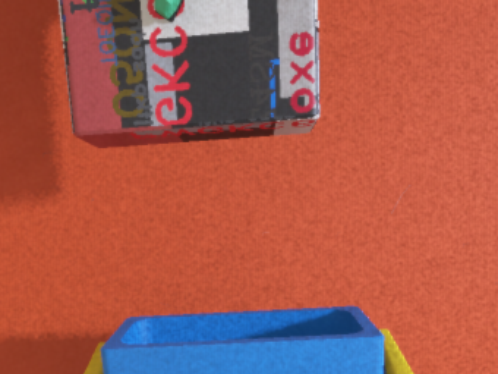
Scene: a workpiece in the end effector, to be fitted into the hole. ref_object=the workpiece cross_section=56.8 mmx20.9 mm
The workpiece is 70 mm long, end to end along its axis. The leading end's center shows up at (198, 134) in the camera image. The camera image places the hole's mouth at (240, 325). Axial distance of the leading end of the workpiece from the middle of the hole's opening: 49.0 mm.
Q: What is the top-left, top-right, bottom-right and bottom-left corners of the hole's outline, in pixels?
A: (136, 319), (347, 308), (367, 333), (116, 345)

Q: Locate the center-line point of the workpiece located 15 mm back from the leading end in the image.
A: (194, 67)

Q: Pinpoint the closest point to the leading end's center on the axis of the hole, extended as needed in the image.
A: (230, 133)

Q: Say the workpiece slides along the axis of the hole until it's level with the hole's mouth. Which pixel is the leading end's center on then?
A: (211, 329)

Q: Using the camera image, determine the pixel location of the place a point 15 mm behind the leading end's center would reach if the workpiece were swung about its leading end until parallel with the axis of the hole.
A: (193, 66)

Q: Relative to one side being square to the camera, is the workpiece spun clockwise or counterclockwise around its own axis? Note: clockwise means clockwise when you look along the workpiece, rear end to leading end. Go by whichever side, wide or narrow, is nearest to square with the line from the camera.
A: clockwise

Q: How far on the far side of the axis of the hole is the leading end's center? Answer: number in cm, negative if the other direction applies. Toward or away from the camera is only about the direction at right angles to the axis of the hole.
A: -0.2

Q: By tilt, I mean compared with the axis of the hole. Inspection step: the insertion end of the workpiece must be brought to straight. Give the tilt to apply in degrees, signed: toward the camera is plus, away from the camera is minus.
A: -5°

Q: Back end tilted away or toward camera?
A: away

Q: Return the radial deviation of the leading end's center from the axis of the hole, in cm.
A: 0.8
